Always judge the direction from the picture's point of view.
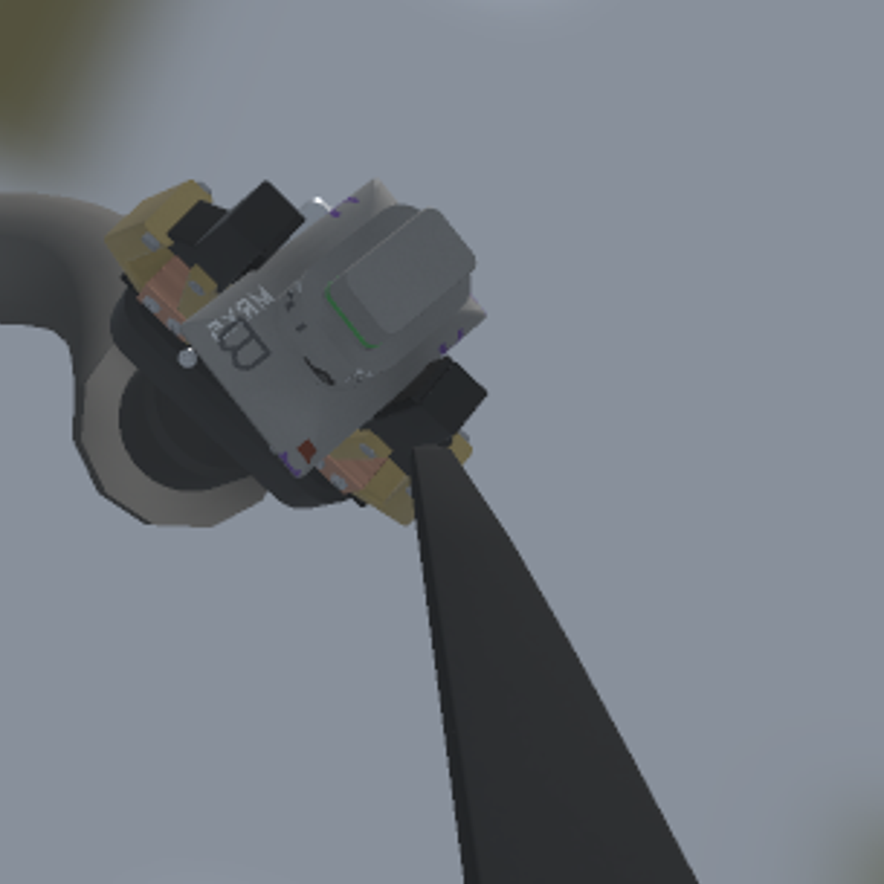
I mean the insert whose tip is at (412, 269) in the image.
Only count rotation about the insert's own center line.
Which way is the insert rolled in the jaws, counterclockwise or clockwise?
Clockwise
